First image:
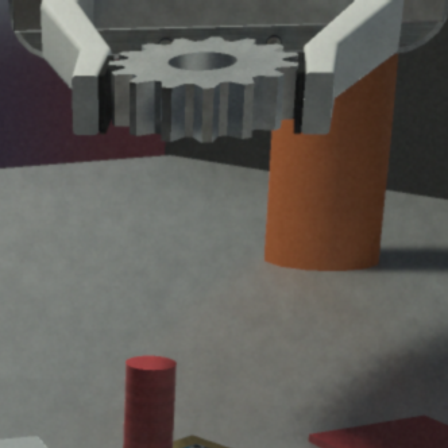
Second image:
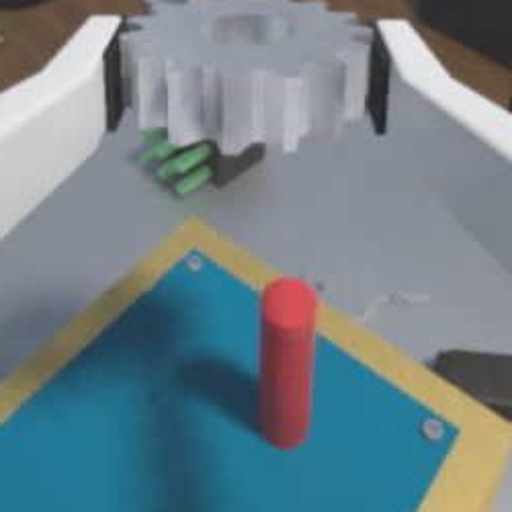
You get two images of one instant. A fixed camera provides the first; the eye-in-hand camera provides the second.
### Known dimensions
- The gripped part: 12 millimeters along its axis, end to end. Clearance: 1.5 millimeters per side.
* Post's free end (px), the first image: (151, 362)
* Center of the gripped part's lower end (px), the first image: (200, 112)
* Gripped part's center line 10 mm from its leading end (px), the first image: (202, 71)
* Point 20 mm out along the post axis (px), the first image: (153, 287)
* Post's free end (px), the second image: (288, 301)
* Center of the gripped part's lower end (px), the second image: (246, 93)
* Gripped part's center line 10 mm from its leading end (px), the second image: (247, 41)
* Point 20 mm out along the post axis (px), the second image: (291, 240)
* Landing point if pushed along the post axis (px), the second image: (247, 318)
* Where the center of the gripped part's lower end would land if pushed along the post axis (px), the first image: (188, 359)

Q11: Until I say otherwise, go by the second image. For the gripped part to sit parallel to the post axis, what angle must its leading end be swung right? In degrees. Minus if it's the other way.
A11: 0

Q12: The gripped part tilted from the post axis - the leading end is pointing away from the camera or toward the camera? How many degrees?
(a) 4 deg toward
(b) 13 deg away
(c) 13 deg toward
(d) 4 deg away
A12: c

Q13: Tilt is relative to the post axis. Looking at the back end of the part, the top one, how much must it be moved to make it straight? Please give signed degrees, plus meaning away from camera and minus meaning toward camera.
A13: -13°

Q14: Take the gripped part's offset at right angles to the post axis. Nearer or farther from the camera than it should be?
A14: nearer

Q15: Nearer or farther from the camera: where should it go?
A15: farther

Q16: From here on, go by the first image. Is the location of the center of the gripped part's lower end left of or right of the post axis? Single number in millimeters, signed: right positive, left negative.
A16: 9.7

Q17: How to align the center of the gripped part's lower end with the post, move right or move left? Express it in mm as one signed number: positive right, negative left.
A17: -9.7

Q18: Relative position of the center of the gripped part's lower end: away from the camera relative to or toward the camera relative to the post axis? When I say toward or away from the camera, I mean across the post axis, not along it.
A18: Away

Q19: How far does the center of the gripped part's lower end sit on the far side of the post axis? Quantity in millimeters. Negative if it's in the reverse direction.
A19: 3.8

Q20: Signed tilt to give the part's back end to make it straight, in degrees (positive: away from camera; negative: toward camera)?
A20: +13°
